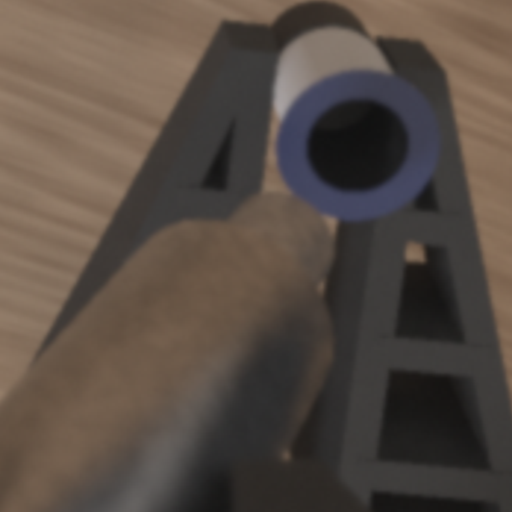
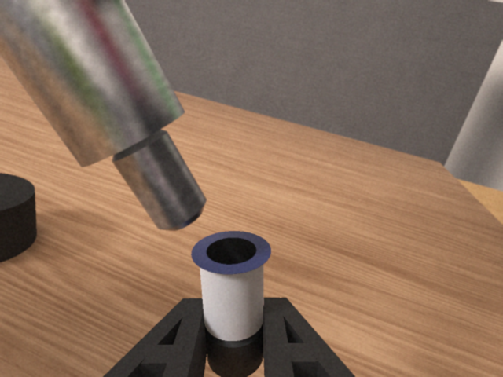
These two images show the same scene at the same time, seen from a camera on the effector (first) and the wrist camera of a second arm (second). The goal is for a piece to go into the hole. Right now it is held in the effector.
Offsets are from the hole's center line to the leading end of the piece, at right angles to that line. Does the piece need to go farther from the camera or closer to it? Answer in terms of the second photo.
Farther from the camera, by 3.6 mm.

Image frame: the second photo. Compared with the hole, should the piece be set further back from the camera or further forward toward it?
Further back

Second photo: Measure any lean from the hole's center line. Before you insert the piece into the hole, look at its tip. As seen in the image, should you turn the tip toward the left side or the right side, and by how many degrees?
The left side, 25 degrees

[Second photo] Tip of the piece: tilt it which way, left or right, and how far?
25° to the left

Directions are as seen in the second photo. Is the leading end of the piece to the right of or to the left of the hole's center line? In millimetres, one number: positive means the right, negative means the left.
-7.1

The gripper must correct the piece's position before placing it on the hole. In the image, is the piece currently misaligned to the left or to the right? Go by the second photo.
To the left
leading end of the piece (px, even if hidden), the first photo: x=286, y=234
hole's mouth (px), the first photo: x=357, y=146
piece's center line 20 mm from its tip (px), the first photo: x=192, y=368
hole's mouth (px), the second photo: x=231, y=250
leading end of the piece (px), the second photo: x=185, y=218
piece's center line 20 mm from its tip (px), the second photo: x=108, y=96
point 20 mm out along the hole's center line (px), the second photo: x=227, y=137
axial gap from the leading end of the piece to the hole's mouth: 8.6 mm
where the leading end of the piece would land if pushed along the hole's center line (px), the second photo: x=190, y=265
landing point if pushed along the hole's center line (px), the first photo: x=274, y=186

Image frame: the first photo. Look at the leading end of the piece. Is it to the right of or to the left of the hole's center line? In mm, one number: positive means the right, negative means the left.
-7.8

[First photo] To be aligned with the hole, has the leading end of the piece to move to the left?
no
